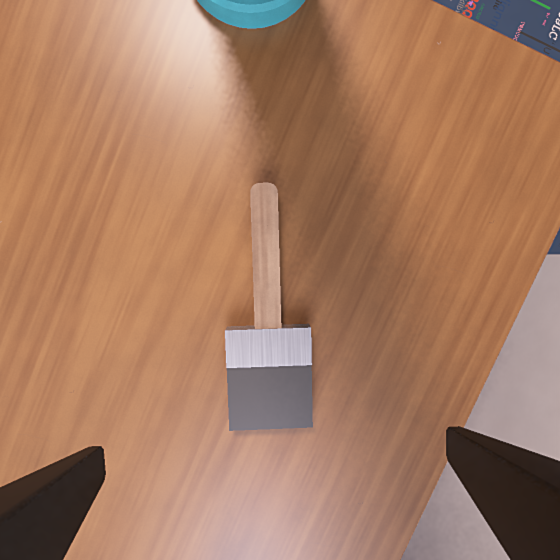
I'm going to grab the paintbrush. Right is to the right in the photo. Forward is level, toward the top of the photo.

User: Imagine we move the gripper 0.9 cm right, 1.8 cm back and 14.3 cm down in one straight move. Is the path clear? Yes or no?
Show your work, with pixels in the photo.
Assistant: Path of the gripper's tip: [277, 451] to [285, 363]
Height above the table: 15.4 cm to 1.1 cm
Nothing is in the way.
Answer: Yes

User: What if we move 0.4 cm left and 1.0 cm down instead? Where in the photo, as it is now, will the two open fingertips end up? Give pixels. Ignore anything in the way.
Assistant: [106, 443] and [420, 426]

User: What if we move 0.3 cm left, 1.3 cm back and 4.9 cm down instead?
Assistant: [147, 426] and [386, 413]
